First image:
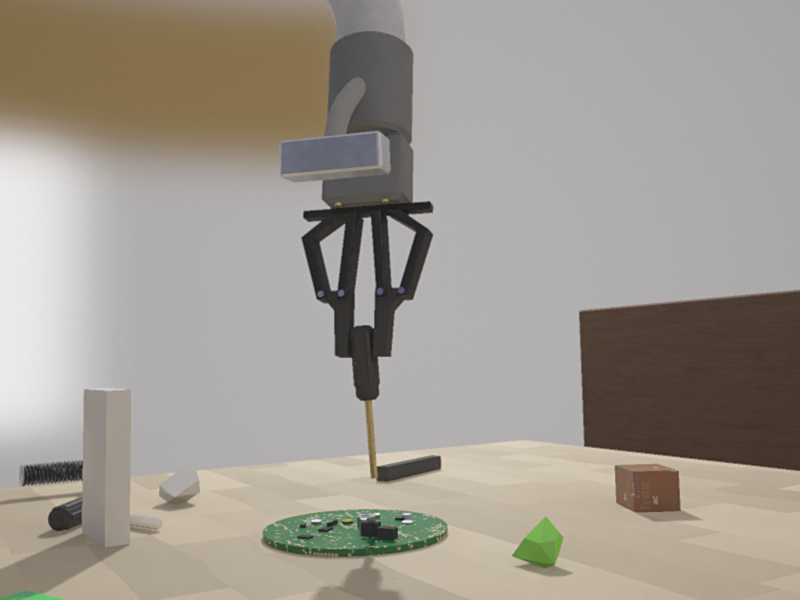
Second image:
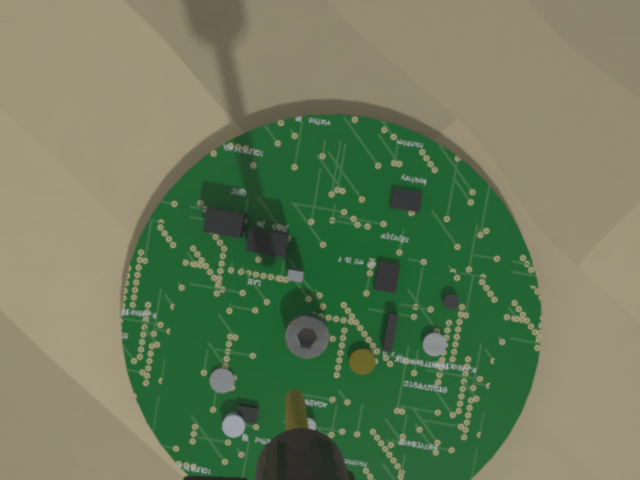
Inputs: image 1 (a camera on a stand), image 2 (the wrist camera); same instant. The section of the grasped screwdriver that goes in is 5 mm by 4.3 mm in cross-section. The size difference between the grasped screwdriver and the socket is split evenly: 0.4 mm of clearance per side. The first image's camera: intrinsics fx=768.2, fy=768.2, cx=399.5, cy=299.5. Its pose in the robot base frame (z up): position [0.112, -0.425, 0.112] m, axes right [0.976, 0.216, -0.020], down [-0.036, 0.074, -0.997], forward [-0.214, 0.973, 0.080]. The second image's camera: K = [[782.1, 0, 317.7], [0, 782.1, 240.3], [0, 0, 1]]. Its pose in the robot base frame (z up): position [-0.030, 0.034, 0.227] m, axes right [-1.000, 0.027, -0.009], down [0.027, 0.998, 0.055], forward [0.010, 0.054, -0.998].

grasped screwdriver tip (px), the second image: (294, 397)
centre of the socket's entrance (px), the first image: (366, 515)
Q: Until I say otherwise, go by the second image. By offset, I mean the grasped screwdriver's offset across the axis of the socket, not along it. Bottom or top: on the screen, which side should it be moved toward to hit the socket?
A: top
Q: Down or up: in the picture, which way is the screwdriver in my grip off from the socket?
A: down
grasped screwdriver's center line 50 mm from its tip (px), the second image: (300, 463)
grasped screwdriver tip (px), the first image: (374, 478)
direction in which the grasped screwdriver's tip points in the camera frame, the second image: [-0.05, -0.04, 1.00]
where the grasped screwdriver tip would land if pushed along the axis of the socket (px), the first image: (374, 512)
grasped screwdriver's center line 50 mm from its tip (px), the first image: (368, 403)
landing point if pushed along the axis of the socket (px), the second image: (297, 377)
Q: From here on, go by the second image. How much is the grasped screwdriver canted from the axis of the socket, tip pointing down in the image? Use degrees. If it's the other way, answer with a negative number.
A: +1
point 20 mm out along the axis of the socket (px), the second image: (305, 351)
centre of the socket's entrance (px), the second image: (307, 337)
